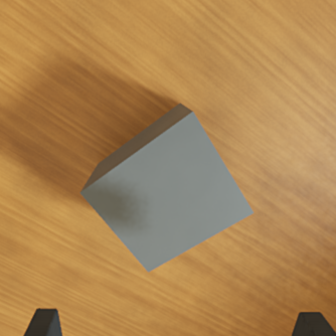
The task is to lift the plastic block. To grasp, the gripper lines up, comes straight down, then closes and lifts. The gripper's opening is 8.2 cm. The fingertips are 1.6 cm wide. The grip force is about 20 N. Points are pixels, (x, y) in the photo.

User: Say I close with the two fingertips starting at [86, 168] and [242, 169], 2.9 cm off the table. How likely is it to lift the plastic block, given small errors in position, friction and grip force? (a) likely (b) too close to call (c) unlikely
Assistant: b
